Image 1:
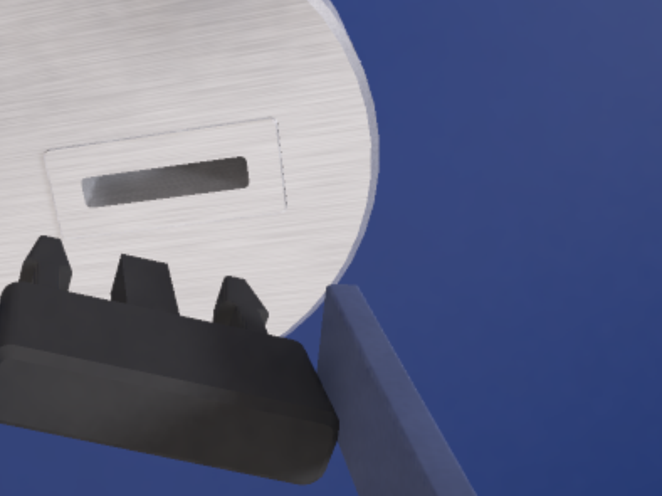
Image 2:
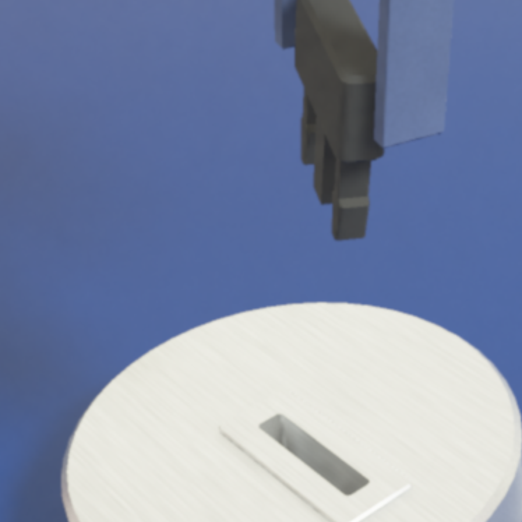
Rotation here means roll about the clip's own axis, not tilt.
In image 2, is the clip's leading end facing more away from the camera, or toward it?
away
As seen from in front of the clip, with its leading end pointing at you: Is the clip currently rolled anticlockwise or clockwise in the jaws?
anticlockwise
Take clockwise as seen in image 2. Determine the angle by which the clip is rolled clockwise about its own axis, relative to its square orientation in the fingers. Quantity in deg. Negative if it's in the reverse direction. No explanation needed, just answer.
13
